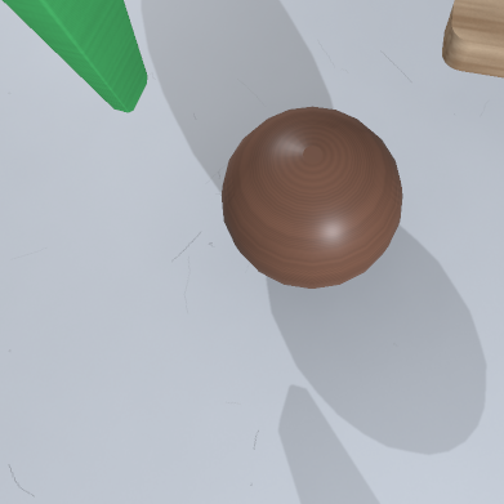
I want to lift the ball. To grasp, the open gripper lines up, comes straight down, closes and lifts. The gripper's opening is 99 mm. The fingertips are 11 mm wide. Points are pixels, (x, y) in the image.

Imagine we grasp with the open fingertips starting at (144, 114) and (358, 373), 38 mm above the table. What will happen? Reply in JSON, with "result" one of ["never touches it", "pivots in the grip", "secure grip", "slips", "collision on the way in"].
{"result": "slips"}
